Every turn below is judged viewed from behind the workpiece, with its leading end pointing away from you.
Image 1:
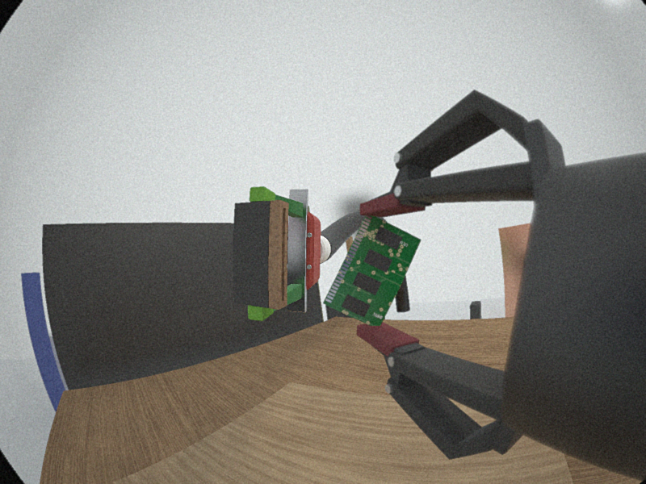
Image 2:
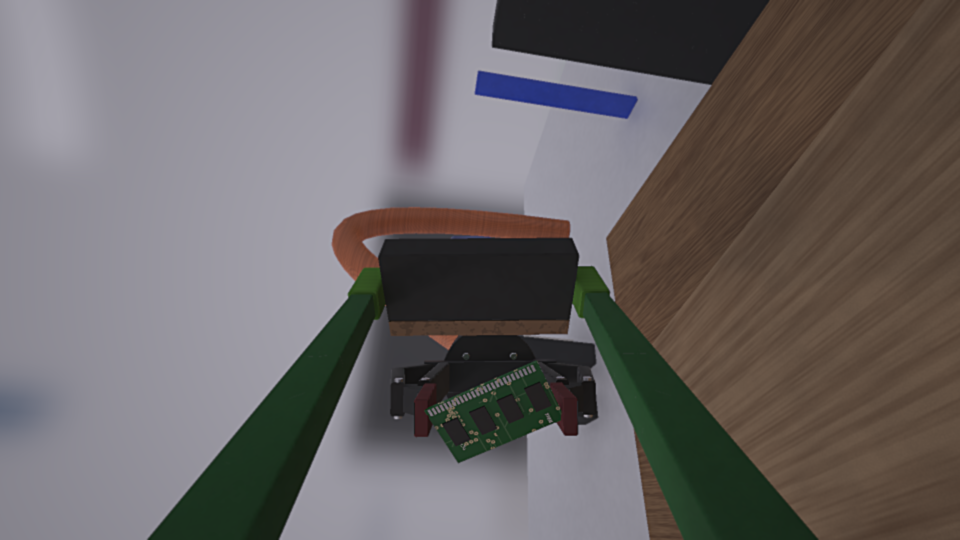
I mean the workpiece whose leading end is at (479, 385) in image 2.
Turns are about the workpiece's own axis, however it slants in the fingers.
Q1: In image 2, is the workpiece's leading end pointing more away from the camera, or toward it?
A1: Toward
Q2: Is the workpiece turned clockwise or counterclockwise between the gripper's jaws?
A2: Clockwise
